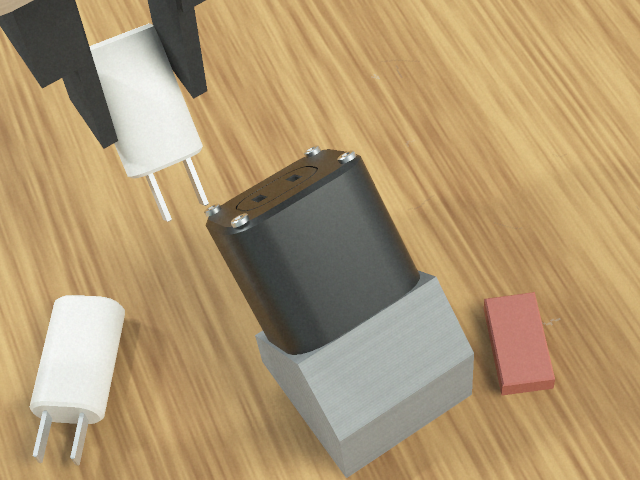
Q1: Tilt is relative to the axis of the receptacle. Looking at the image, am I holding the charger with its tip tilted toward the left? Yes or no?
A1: Yes
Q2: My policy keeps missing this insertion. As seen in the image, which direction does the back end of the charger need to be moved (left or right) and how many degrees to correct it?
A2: Left, 6 degrees
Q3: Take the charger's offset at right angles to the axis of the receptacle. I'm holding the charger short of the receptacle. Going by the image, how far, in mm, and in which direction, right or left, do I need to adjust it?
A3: 28.3 mm, right
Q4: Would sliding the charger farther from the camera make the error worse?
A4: Yes
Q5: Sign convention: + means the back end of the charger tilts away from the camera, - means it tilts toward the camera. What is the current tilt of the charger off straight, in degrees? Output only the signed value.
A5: +3
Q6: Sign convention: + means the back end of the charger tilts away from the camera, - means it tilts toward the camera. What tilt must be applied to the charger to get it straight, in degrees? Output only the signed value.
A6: -3
